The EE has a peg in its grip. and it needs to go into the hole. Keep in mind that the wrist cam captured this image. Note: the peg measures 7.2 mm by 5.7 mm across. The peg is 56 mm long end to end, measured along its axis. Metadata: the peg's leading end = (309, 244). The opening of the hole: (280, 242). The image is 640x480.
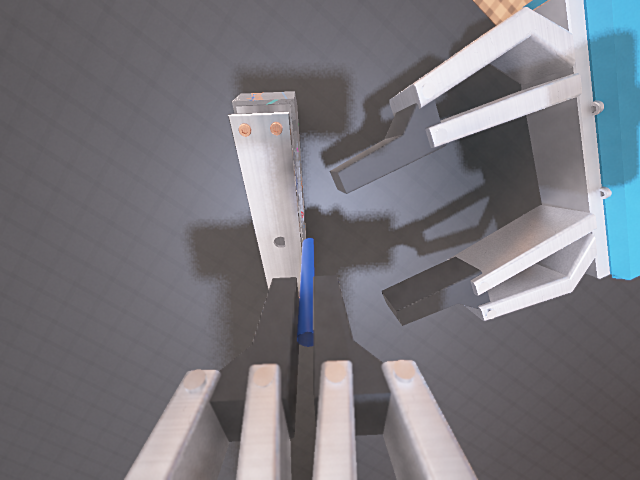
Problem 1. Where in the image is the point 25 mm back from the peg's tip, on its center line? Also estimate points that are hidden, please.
(309, 275)
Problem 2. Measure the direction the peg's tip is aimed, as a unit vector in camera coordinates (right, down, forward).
[-0.03, -0.52, 0.85]
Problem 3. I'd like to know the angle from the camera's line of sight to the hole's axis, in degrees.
39
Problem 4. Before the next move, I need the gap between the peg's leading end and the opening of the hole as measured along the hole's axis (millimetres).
6.7
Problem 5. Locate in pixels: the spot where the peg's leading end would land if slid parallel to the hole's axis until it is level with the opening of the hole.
(309, 236)
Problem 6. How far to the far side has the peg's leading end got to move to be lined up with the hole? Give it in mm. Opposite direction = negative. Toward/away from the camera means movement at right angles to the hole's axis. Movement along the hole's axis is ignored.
4.7
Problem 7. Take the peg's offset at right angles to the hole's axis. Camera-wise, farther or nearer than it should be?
Nearer
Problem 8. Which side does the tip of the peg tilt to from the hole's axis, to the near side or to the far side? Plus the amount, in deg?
6 deg to the far side
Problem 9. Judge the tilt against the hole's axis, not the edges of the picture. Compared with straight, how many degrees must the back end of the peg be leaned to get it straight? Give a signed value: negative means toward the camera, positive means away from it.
+6°
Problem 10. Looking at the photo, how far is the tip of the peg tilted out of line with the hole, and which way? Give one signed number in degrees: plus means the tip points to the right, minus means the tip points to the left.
2°
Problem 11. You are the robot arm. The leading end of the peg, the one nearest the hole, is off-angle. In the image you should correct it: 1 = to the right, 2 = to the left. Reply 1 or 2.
2
